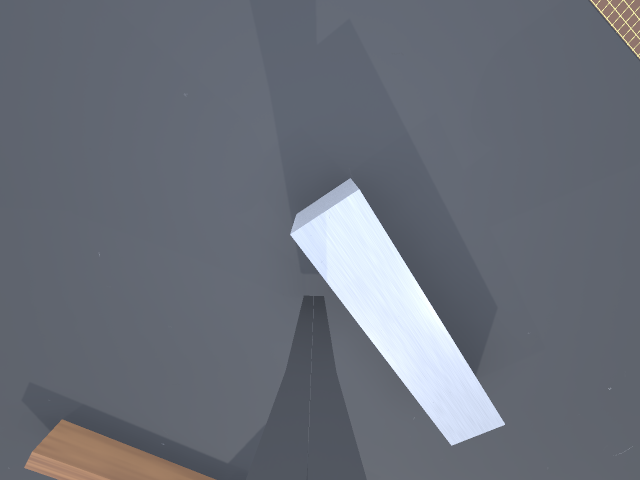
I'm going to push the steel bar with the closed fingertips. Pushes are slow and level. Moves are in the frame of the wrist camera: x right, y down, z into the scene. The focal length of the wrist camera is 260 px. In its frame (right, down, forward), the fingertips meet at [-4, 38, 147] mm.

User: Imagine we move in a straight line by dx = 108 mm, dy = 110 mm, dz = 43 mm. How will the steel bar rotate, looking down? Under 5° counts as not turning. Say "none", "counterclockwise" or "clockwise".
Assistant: none
